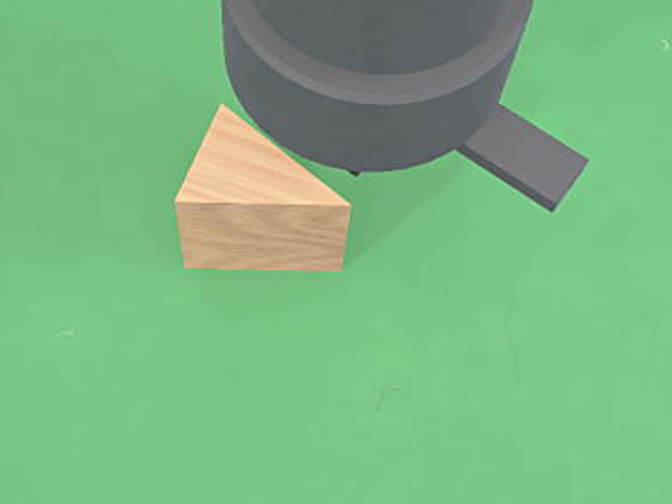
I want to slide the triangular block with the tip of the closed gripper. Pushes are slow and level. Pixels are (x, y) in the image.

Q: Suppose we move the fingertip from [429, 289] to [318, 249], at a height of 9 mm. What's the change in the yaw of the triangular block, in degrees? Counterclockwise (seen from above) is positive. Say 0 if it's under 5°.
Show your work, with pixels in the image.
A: In the image, it goes mostly left.
The center of mass is at [249, 206]. Projected to the push's height, it's at [249, 225].
The push's line passes through the center of mass.
Pushing left, through the center of mass, slides it with almost no turn.
Answer: 0
